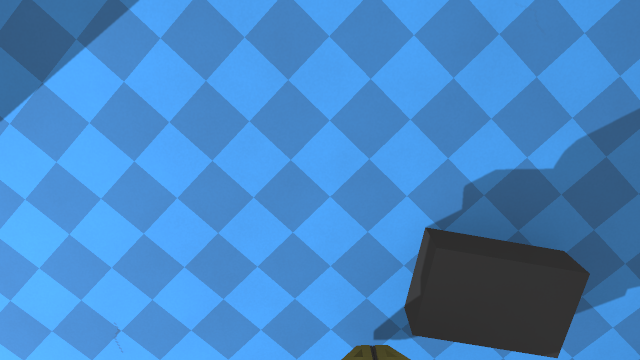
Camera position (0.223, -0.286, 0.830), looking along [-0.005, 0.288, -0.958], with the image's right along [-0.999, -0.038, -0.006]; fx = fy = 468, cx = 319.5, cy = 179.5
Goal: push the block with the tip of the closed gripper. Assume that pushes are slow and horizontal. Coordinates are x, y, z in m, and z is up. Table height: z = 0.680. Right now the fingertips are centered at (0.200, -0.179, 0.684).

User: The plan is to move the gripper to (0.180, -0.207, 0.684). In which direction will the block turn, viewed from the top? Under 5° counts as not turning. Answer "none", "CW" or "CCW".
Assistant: CW
